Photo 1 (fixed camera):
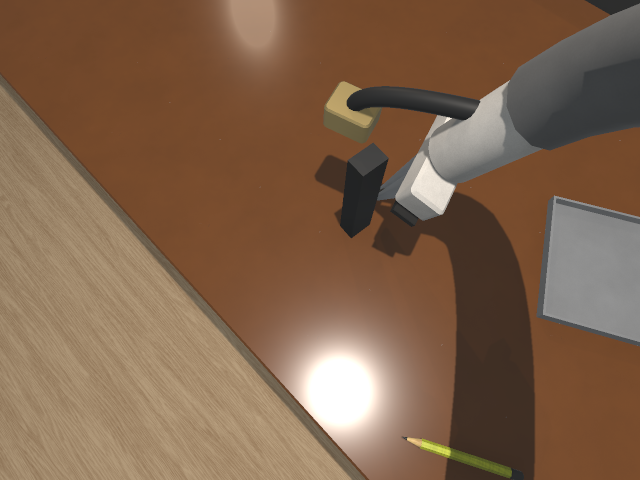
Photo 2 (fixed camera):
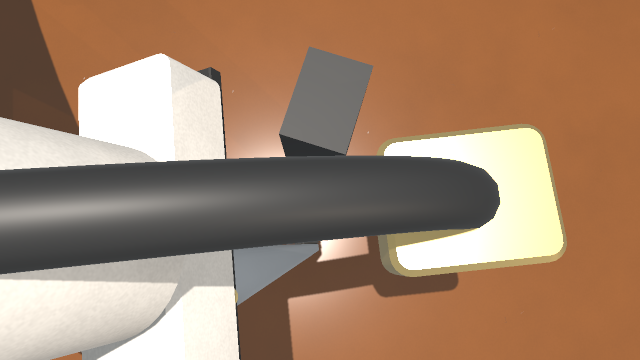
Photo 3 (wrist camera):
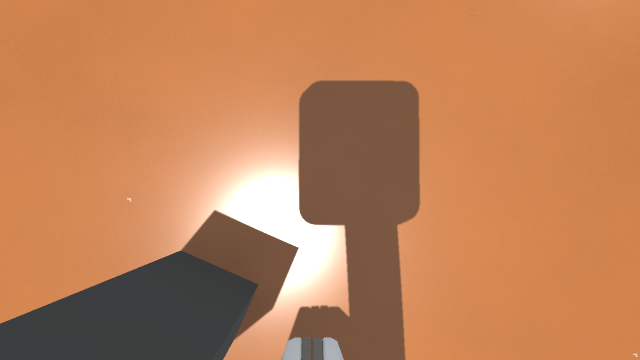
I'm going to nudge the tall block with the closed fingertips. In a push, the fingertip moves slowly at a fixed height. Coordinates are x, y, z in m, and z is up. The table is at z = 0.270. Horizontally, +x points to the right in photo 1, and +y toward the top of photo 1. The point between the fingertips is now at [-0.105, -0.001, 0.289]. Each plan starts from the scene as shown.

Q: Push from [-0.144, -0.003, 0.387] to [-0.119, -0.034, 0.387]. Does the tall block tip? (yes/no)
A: yes

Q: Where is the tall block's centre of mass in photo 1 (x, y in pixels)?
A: [360, 197]

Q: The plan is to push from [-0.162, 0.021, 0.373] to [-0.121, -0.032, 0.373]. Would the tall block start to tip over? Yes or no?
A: Yes

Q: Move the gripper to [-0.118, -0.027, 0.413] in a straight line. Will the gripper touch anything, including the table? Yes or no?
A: Yes

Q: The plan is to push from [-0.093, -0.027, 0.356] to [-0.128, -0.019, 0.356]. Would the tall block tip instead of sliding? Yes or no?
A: Yes

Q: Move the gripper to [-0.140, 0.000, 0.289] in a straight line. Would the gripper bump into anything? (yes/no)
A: yes

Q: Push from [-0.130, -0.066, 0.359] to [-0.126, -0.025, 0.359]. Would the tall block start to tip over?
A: Yes

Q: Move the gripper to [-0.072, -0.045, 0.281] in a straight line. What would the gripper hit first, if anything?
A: The tall block
